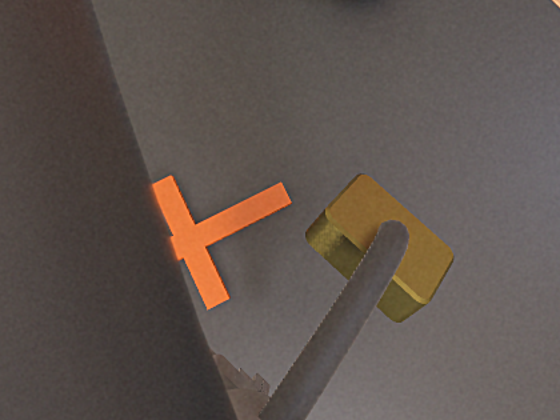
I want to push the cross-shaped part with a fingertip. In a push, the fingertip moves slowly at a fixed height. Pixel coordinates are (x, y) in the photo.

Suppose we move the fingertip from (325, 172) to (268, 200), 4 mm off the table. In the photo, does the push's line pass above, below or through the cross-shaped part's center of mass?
Through it

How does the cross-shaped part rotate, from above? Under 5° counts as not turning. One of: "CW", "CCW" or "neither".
neither
